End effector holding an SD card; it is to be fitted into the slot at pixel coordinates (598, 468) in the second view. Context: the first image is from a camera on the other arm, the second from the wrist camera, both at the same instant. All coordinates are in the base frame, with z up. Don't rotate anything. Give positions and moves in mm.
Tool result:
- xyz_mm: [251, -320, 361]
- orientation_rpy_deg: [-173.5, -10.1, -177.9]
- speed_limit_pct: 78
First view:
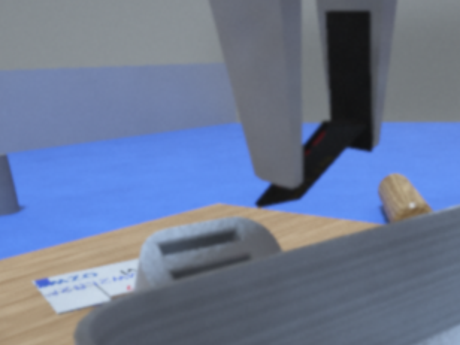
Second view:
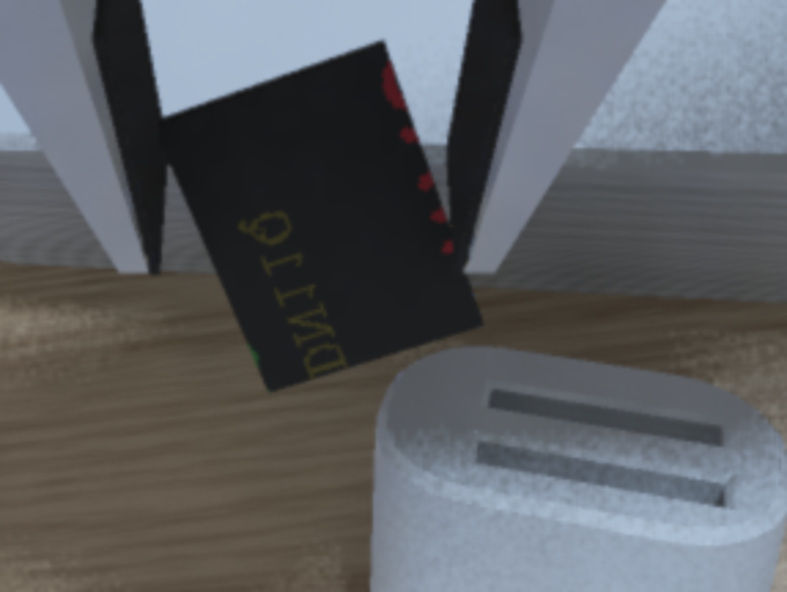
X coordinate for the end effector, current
251 mm

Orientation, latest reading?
[-173.5, -10.1, -177.9]
